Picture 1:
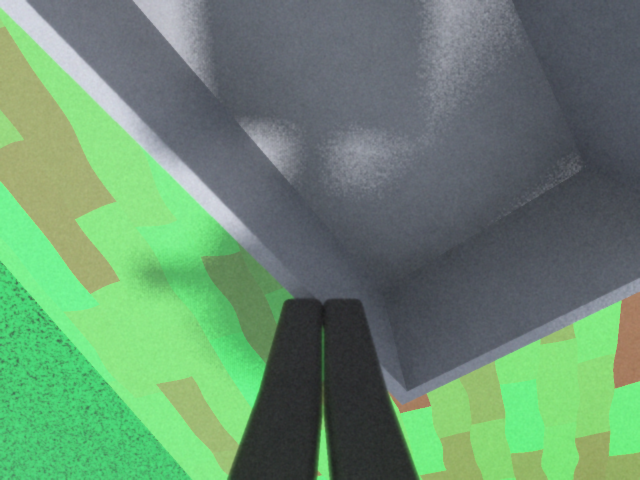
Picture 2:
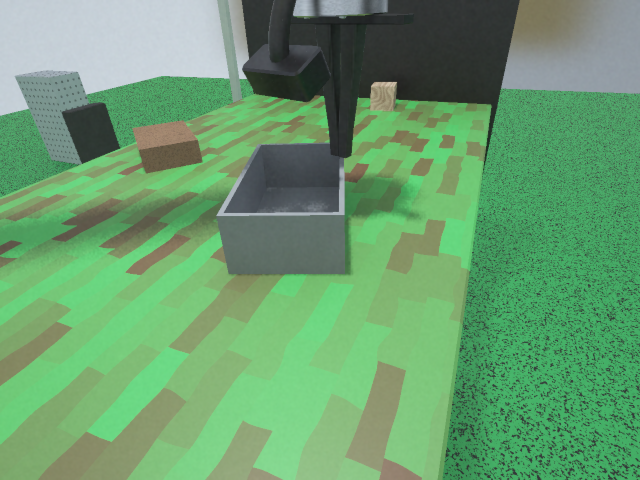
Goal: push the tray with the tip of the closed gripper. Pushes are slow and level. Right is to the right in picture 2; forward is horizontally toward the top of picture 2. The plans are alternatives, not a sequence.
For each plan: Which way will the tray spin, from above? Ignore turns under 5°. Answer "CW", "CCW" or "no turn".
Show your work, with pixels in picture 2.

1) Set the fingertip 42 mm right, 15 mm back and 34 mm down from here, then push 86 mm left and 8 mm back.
Center of mass: [295, 205]
Path: [386, 193] to [295, 200]
Looking along the push, its line passes 10 mm right of the center of mass.
Pushing on the right turns it counterclockwise.
Answer: CCW

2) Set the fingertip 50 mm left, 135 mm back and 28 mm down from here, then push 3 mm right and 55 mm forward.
Center of mass: [295, 205]
Path: [276, 267] to [286, 225]
Looking along the push, its line passes 1 mm left of the center of mass.
That leaves almost no lever to turn it.
Answer: no turn

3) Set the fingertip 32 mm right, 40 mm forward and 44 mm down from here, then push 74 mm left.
Center of mass: [295, 205]
Path: [369, 180] to [301, 182]
Looking along the push, its line passes 74 mm right of the center of mass.
Pushing on the right turns it counterclockwise.
Answer: CCW

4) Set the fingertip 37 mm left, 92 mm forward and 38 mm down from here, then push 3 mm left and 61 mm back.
Center of mass: [295, 205]
Path: [306, 160] to [301, 180]
The line of the push goes through the center of mass.
That leaves almost no lever to turn it.
Answer: no turn

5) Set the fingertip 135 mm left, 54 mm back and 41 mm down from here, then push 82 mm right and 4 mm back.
Center of mass: [295, 205]
Path: [190, 227] to [282, 226]
Looking along the push, its line passes 25 mm right of the center of mass.
Pushing on the right turns it counterclockwise.
Answer: CCW

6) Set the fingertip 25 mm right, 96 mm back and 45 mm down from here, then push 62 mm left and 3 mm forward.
Center of mass: [295, 205]
Path: [379, 252] to [300, 253]
Looking along the push, its line passes 59 mm left of the center of mass.
Pushing on the left turns it clockwise.
Answer: CW
